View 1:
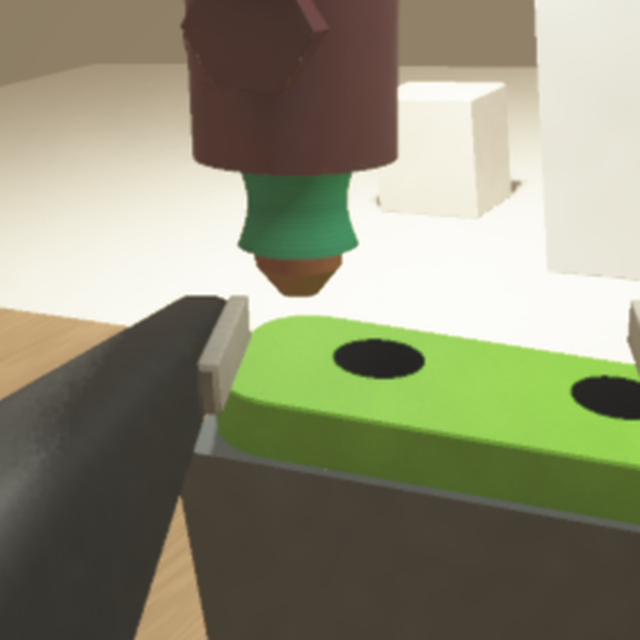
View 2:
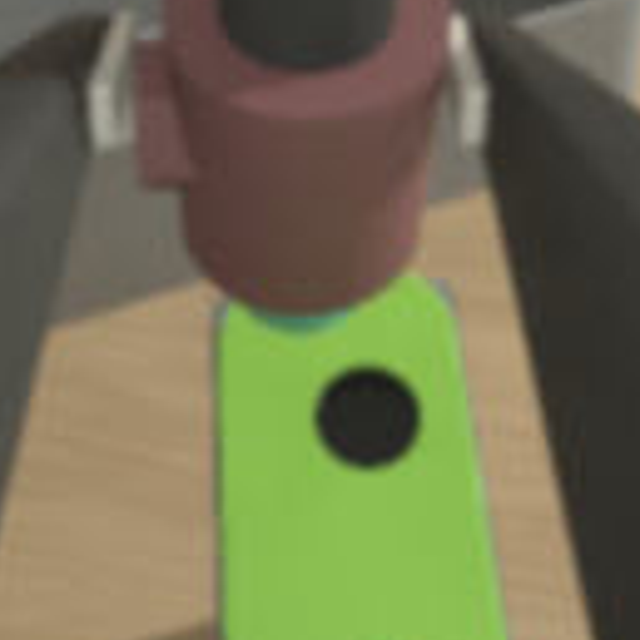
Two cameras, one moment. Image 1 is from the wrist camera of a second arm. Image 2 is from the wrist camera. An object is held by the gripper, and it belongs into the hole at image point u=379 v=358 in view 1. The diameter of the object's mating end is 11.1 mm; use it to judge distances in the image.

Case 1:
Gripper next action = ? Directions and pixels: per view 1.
Tilt the object's back end 3.0° right and 5.2° to the near side, pivoting on its tip. Shift the object 11 mm right and 4 mm to the far side. Then slide it straight in.
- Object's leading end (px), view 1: [299, 292]
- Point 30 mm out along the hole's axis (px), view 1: [392, 141]
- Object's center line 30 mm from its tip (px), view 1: [294, 51]
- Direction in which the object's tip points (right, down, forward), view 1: [-0.02, 0.95, 0.32]
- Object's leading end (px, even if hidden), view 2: [299, 304]
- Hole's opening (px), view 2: [367, 416]
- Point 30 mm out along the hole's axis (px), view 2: [364, 292]
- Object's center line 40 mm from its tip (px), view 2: [305, 62]
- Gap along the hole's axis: 11 mm
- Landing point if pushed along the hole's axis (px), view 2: [303, 346]
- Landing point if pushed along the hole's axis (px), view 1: [297, 368]
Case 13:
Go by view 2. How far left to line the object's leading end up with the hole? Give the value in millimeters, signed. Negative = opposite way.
-7
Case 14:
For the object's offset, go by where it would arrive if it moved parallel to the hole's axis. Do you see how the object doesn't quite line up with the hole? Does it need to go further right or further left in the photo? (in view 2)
It needs to go further right.
